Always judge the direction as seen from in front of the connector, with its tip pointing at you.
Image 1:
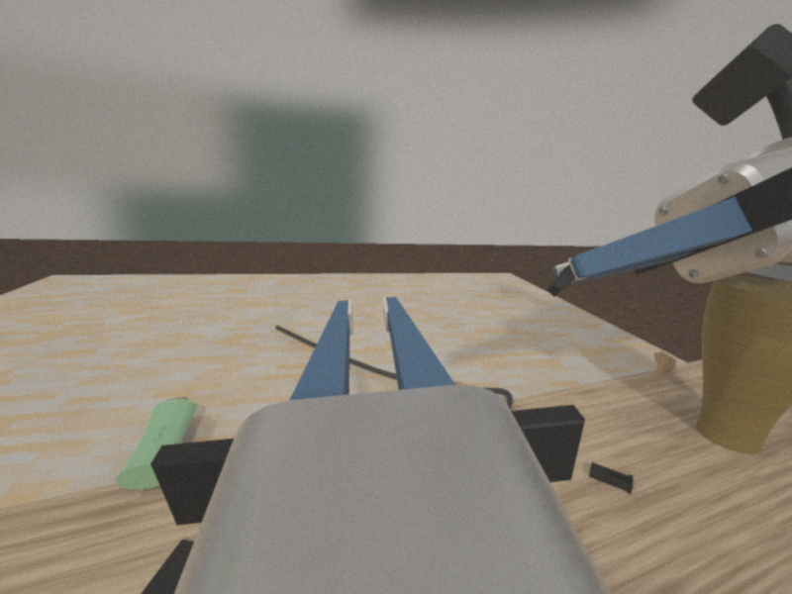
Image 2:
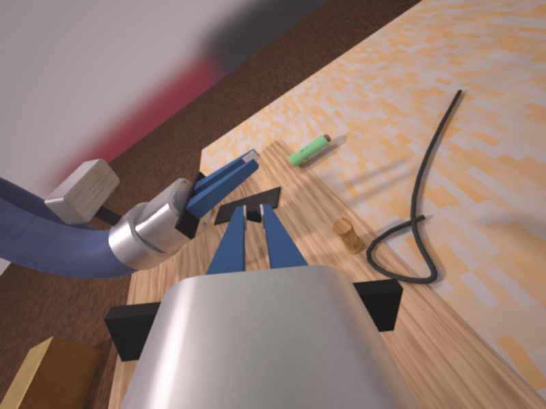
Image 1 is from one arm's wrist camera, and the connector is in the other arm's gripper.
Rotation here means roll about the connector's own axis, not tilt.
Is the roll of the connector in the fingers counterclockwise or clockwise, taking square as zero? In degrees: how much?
counterclockwise, 18°
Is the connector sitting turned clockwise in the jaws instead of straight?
no
